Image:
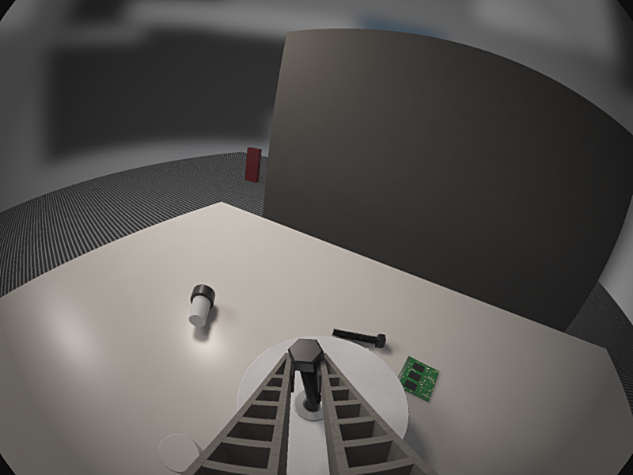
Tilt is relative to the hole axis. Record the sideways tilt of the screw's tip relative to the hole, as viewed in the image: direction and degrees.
Right, 12°

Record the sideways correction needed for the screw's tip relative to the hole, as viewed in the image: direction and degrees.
Left, 12°

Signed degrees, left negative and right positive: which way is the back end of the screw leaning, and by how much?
-12°

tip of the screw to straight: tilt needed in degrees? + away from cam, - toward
-4°

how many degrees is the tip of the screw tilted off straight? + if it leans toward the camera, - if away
-4°

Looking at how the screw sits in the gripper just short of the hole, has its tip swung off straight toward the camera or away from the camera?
Its tip has swung 4° away from the camera.
